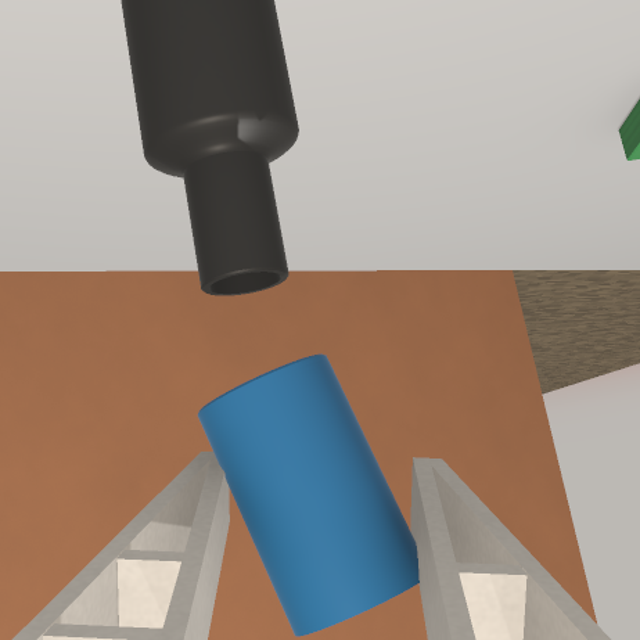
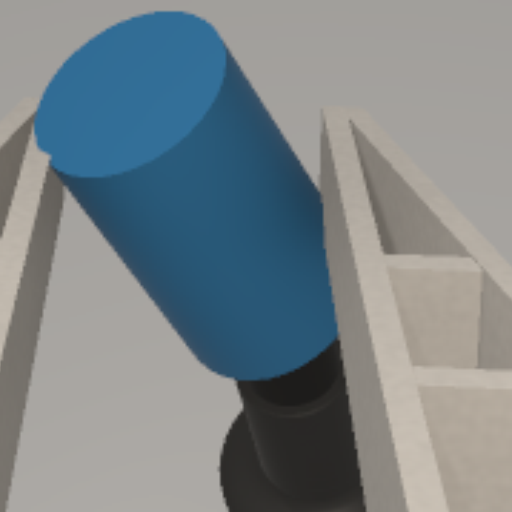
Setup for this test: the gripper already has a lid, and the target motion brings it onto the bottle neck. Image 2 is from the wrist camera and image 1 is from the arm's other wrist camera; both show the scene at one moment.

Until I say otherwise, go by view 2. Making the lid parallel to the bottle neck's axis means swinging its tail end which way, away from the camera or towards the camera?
towards
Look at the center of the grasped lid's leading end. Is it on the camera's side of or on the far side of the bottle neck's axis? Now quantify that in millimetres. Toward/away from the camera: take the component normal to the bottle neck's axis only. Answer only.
2 mm to the camera's side
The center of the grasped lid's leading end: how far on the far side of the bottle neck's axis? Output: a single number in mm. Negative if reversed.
-2
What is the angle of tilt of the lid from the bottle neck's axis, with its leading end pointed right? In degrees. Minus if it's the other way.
14
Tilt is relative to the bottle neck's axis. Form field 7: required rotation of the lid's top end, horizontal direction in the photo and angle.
Right, 14°
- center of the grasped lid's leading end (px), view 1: [261, 384]
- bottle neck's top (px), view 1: [245, 283]
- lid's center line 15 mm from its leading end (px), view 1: [315, 501]
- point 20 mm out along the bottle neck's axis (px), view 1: [272, 443]
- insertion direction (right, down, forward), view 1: [-0.16, -0.95, 0.28]
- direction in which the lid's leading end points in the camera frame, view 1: [-0.41, -0.88, 0.23]
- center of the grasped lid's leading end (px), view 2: [270, 295]
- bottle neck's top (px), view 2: [291, 362]
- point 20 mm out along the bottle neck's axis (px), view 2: [256, 232]
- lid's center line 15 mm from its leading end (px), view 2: [196, 189]
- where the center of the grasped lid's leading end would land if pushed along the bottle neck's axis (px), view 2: [292, 377]
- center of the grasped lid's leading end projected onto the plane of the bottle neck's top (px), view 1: [243, 280]
